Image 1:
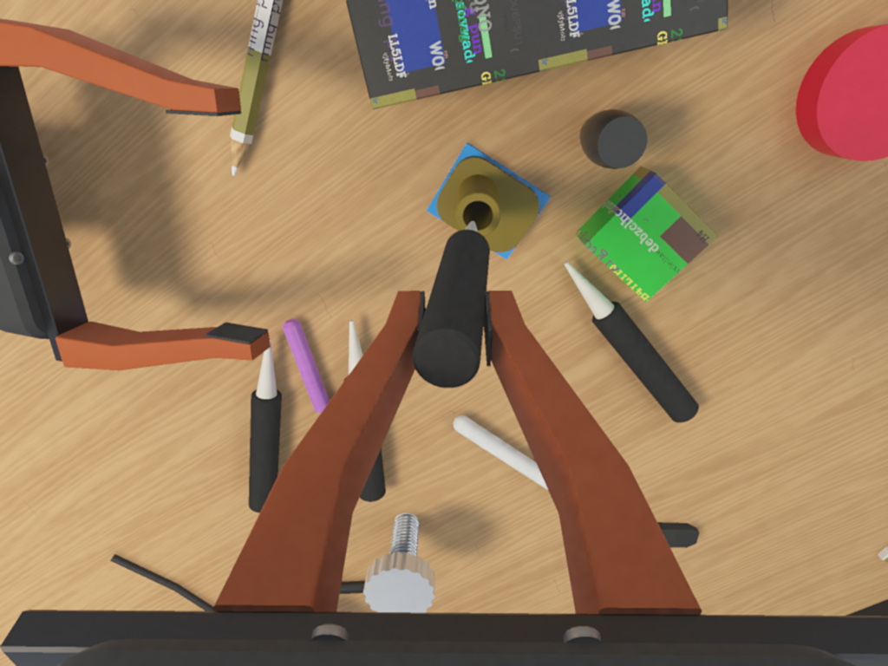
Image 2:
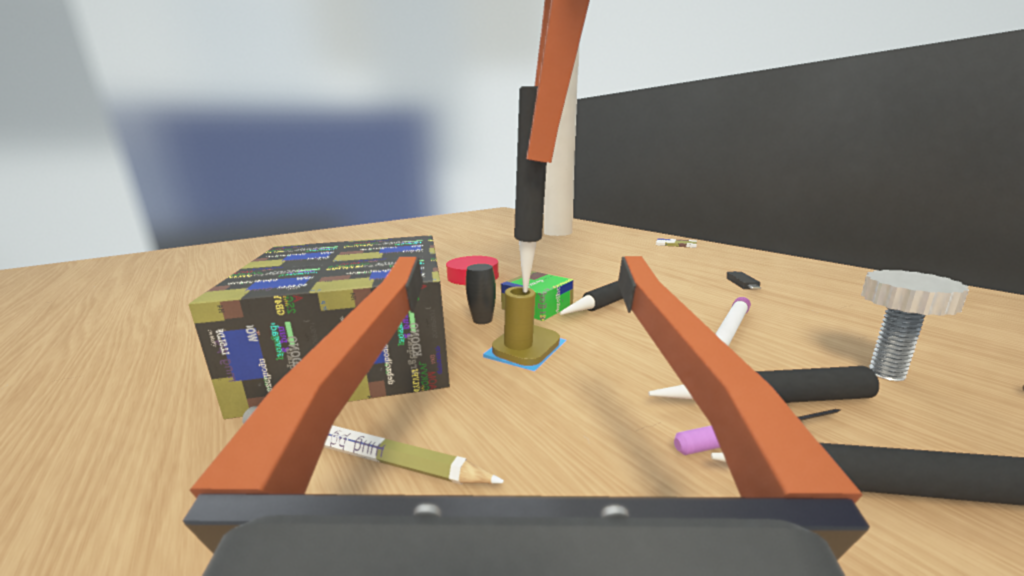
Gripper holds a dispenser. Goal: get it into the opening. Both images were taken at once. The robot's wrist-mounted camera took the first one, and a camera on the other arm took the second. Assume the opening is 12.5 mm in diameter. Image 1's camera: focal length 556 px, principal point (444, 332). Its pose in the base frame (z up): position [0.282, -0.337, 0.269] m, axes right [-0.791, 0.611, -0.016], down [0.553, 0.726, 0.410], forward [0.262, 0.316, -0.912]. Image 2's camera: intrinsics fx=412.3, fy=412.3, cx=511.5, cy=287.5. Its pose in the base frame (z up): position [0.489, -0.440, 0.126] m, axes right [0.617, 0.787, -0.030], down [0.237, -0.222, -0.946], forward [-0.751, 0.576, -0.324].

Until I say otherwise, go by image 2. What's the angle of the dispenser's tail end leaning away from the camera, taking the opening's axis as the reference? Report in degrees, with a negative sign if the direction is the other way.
-3
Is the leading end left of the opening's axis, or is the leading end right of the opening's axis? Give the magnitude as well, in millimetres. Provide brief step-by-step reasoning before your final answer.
Leading end at (525, 291), opening at (520, 291)
Gap along the axis ≈ 1.1 mm
Pushed straight in, it lands at (525, 293)
Its miss has a component of 5.0 px right
Scale that way ≈ 1.65 px/mm
Offset = 5.0 / 1.65 = 3.0 mm
Answer: Right, 3.0 mm
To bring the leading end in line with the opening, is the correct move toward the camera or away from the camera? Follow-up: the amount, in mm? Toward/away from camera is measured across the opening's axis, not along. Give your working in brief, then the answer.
Image 2: leading end at (525, 291), opening at (520, 291)
Image 1: leading end at (472, 223), opening at (477, 215)
Let g be the gap along the axis, d the offset away from image 2's camera, and s the offset to the right in image 2
s ≈ 3.0 mm
In image 2 it looks 0.3 mm out along the axis: 0.93 g + 0.37 d = 0.3
In image 1 it looks -2.2 mm across the axis (right is positive): 1.0 d - 0.08 s = -2.2
Solving: g = 1.1 mm, d = -2.0 mm
Answer: Away, 2.0 mm
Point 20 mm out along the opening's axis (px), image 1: (477, 230)
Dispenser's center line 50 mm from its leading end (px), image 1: (464, 267)
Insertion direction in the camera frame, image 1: [0.05, -0.46, 0.88]
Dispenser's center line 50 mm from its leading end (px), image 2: (529, 209)
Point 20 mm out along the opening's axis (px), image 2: (521, 260)
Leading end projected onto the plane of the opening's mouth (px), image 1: (472, 222)
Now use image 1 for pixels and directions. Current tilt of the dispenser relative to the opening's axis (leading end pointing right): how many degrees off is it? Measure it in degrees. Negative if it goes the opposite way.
3
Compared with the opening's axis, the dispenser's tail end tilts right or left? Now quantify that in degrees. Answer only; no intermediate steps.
Left, 3°
